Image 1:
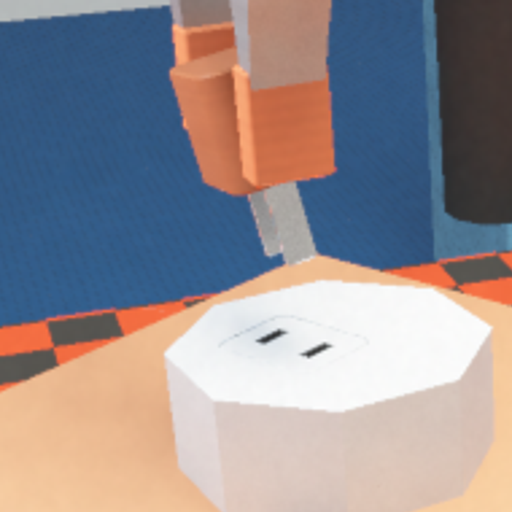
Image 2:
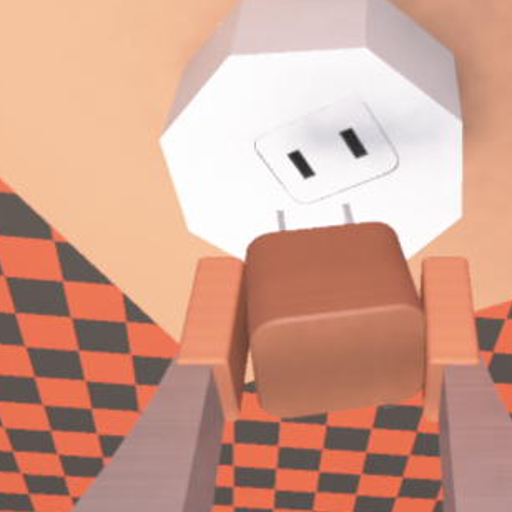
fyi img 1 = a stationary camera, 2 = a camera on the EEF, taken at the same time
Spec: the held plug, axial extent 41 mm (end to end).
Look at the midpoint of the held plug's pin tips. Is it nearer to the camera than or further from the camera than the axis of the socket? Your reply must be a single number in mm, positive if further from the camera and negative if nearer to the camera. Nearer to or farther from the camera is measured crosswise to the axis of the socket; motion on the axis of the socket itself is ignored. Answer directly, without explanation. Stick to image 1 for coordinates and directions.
-1.6
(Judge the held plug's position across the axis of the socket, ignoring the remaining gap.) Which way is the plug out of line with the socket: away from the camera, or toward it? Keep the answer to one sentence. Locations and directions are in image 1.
It is out of line toward the camera.
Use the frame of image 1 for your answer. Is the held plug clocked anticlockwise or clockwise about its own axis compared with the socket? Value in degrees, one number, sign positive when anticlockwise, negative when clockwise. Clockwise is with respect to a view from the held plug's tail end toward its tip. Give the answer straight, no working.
-27
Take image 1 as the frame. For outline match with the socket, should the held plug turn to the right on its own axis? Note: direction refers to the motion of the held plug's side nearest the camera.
yes
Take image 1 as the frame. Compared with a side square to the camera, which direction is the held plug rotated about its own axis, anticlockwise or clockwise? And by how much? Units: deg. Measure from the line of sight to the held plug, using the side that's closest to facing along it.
15° anticlockwise
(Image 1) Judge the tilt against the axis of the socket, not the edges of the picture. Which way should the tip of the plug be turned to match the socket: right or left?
Left
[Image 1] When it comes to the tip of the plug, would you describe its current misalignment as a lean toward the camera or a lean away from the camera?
Toward
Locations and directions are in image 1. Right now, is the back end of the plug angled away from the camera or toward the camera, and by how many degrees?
Away from the camera, 6 degrees
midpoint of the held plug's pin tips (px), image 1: [291, 256]
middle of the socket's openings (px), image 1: [294, 343]
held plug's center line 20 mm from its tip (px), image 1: [262, 162]
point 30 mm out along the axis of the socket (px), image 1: [282, 206]
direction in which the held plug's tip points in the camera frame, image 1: [0.24, 0.89, 0.38]
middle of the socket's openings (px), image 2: [327, 154]
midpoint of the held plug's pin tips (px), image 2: [313, 219]
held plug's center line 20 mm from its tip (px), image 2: [325, 281]
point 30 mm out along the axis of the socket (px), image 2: [320, 254]
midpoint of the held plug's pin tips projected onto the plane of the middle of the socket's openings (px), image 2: [318, 156]
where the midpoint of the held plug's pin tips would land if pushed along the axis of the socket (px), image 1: [299, 345]
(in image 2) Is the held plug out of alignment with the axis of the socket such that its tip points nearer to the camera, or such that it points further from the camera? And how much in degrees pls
10° further
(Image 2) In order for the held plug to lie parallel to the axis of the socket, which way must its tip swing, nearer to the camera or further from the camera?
nearer
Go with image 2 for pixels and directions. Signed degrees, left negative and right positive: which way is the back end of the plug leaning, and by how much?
+9°
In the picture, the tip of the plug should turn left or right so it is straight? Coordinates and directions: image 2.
right
